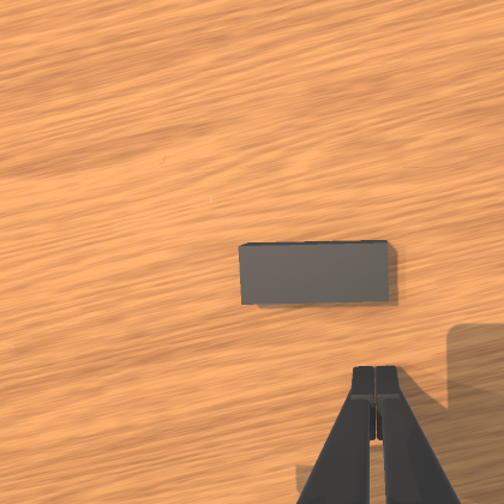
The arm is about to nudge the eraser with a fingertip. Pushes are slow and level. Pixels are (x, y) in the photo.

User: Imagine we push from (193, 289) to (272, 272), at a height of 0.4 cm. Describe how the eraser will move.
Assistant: It slides along with almost no turn.
